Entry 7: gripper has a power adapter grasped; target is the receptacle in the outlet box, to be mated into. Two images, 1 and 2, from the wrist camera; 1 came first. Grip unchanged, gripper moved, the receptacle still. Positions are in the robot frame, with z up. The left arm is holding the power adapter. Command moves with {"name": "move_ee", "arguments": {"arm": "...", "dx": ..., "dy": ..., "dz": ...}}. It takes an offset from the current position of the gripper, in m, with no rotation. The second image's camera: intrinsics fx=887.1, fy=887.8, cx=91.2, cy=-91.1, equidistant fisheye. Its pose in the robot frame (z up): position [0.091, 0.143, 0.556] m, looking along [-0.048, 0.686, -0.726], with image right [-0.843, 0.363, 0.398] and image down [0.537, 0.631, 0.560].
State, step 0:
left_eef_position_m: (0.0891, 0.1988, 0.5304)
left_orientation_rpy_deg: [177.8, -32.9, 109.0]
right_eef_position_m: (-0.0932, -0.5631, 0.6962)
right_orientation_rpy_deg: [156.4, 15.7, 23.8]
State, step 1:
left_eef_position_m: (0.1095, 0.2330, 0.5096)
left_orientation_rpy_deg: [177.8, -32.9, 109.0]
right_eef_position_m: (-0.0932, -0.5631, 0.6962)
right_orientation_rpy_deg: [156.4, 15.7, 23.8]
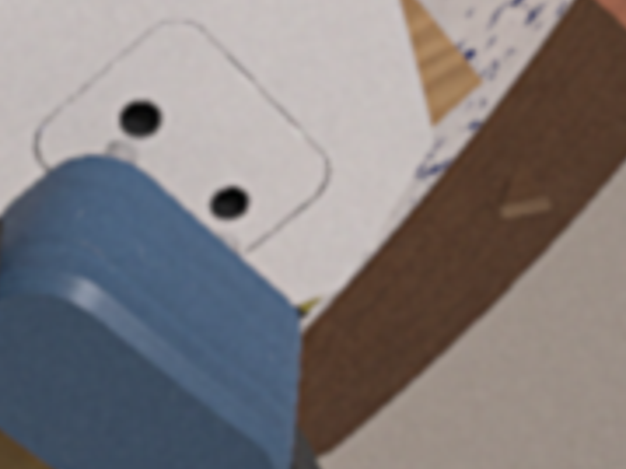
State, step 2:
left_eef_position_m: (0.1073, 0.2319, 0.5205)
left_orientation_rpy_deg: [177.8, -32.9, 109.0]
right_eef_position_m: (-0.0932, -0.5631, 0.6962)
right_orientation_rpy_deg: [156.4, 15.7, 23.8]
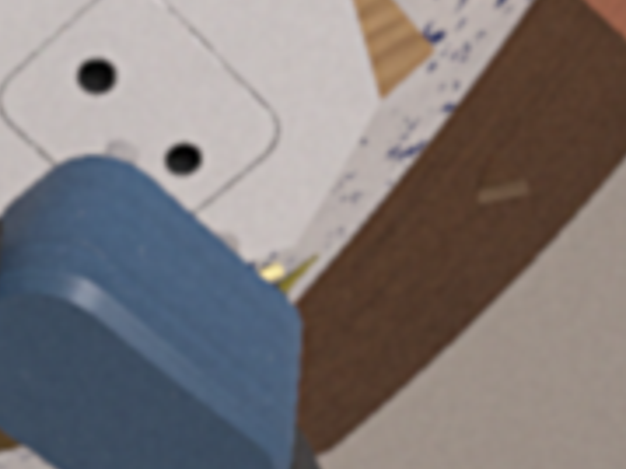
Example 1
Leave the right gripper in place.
{"name": "move_ee", "arguments": {"arm": "right", "dx": 0.0000, "dy": 0.0000, "dz": 0.0000}}

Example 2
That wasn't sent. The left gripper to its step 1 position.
{"name": "move_ee", "arguments": {"arm": "left", "dx": 0.0022, "dy": 0.0011, "dz": -0.0109}}
